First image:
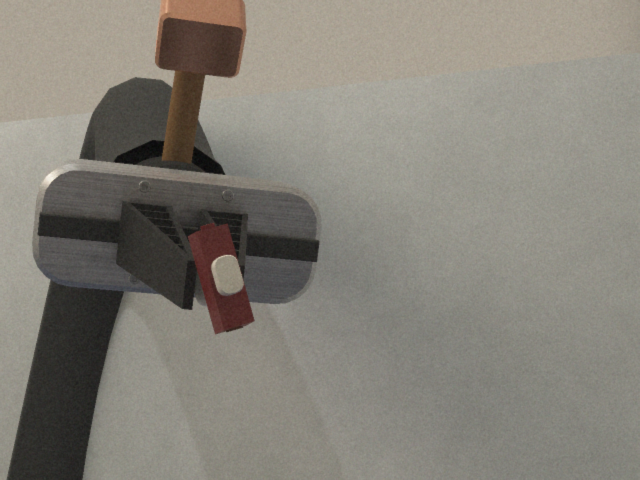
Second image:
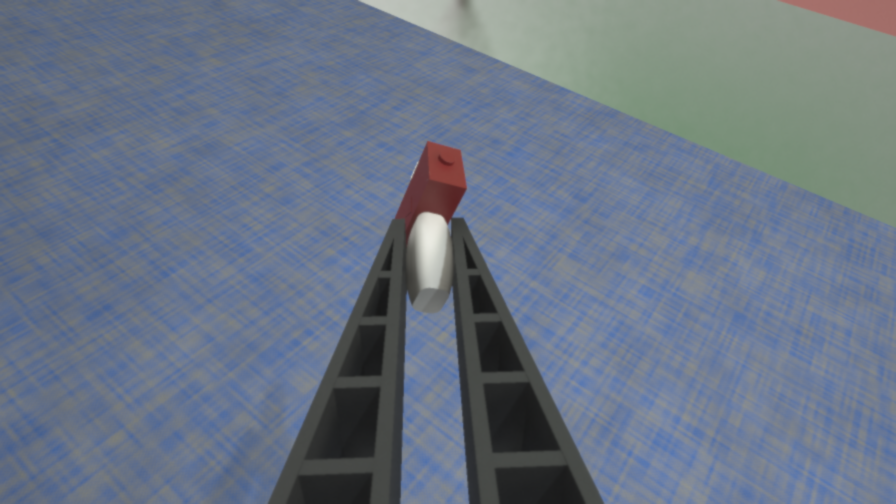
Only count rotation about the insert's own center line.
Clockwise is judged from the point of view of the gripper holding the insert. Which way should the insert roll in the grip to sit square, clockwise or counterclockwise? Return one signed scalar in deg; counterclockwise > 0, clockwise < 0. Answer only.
20
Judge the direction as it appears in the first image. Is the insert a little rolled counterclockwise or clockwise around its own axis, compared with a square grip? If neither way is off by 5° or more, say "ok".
counterclockwise
